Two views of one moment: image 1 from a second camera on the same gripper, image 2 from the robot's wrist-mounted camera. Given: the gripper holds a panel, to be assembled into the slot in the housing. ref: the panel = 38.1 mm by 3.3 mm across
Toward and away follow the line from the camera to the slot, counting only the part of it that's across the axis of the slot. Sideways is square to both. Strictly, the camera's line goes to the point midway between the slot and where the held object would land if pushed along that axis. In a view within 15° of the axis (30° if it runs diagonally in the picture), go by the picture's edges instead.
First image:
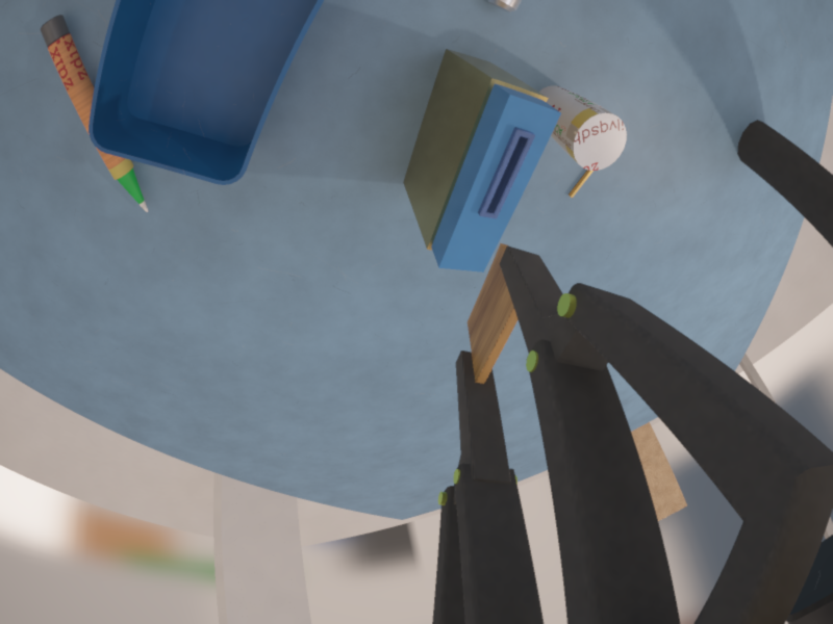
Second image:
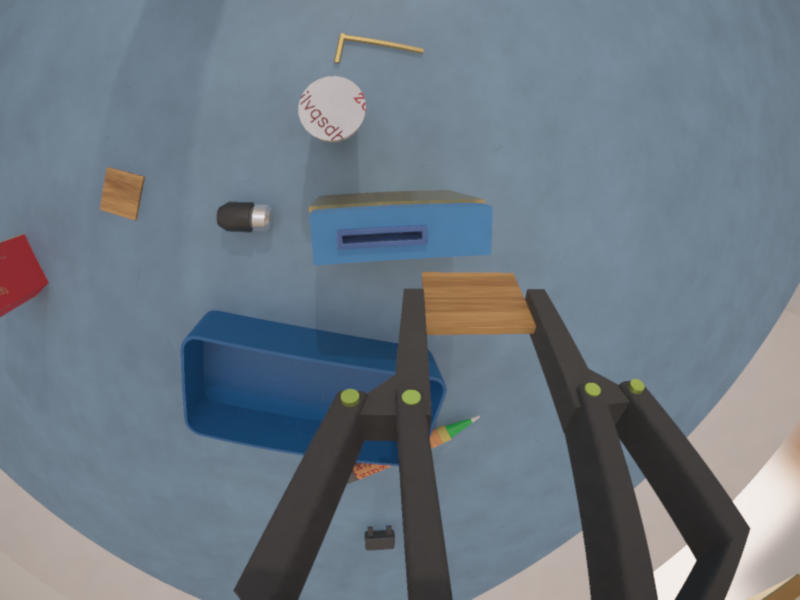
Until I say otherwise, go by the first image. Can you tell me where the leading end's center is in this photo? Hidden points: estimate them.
(486, 285)

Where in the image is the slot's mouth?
(507, 177)

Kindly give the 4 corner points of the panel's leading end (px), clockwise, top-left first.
(500, 242), (508, 245), (474, 323), (466, 321)

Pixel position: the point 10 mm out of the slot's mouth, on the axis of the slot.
(516, 188)

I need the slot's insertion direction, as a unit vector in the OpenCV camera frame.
[-0.20, -0.73, 0.65]

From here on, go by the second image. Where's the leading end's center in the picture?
(468, 275)

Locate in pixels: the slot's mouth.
(382, 237)

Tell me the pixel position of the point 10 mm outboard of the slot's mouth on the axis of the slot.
(384, 241)

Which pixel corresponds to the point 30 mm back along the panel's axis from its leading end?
(479, 321)

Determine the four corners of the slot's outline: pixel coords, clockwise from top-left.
(342, 236), (422, 231), (422, 239), (342, 244)

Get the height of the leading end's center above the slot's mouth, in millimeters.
36.2 mm

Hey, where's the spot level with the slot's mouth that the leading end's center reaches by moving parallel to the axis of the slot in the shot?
(446, 254)

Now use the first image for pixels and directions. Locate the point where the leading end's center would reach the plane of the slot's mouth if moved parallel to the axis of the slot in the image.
(461, 231)

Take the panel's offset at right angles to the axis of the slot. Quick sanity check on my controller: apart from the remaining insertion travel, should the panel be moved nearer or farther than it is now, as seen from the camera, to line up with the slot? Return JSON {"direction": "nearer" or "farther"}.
{"direction": "nearer"}

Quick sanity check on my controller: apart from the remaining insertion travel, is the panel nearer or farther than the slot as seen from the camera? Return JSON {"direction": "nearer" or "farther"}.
{"direction": "farther"}

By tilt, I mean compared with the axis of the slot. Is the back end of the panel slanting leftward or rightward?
It slants leftward.

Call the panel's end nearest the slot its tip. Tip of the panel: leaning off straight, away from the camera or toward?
Away

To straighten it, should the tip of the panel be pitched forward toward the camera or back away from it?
The tip should be pitched forward toward the camera.

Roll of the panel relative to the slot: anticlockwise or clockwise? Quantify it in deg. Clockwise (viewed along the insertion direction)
0°

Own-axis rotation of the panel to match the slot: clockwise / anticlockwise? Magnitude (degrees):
0°

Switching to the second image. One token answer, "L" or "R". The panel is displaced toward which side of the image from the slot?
R
